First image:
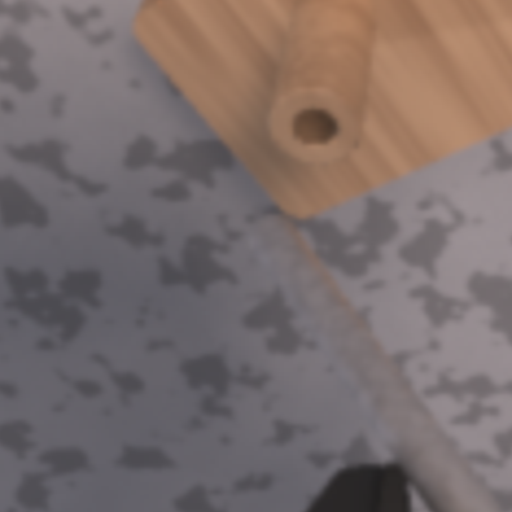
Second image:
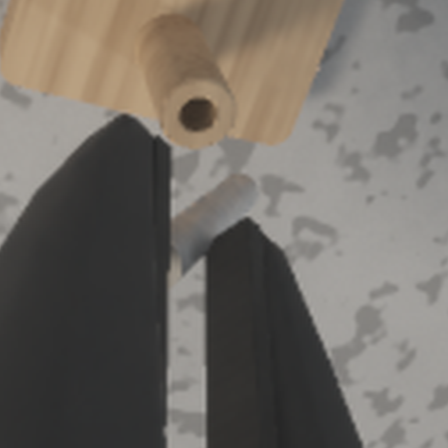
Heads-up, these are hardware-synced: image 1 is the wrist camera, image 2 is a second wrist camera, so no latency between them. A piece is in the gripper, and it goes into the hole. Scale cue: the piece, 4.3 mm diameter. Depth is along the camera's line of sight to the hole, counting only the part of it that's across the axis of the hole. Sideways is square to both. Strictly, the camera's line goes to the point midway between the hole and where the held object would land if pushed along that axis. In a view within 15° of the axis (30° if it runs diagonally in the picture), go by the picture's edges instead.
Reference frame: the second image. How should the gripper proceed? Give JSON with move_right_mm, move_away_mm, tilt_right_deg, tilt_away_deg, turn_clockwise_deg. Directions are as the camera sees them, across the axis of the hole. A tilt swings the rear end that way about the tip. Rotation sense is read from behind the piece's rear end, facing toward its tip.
{"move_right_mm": -0.8, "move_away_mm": -2.3, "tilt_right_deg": 11, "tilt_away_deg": 29, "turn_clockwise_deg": 0}
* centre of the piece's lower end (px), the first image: (270, 232)
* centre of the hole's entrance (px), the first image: (315, 128)
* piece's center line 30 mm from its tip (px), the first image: (429, 459)
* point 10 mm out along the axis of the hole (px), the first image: (304, 191)
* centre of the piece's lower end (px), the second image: (239, 192)
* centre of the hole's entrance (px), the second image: (198, 115)
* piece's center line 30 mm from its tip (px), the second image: (187, 237)
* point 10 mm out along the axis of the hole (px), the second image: (214, 153)
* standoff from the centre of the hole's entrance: 1.61 cm
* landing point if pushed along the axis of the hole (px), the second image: (211, 128)
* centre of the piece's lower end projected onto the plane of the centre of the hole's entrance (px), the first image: (290, 128)
